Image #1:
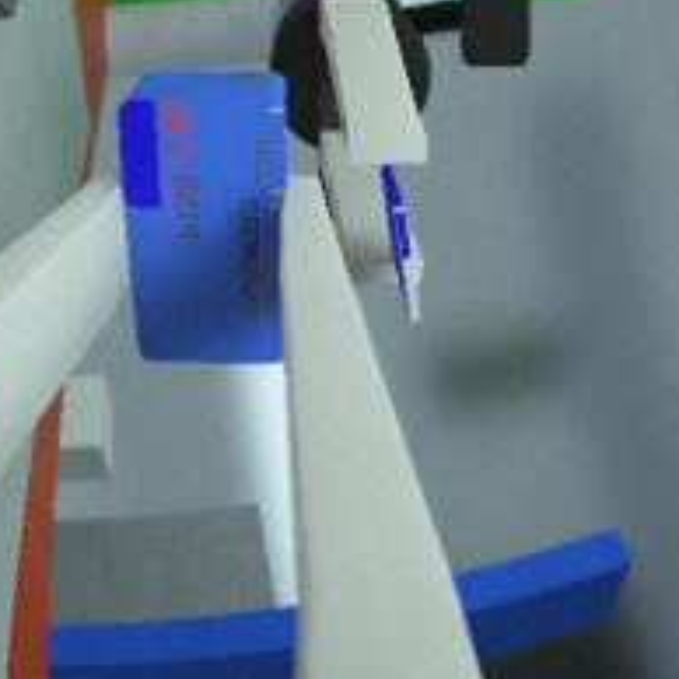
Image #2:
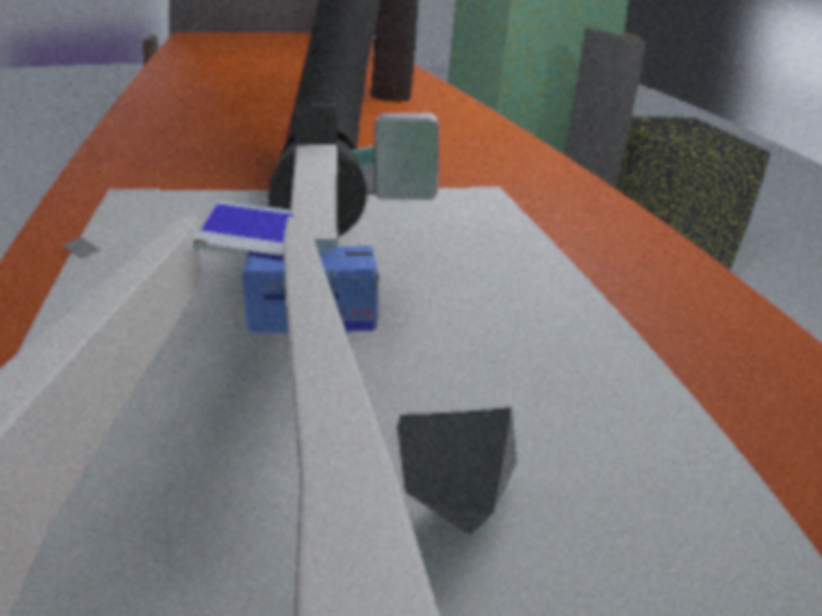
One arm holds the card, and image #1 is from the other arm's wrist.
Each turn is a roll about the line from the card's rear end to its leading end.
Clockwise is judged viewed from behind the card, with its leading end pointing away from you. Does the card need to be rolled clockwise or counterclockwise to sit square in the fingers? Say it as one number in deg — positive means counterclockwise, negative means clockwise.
+9
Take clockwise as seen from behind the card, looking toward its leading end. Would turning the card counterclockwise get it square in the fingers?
yes
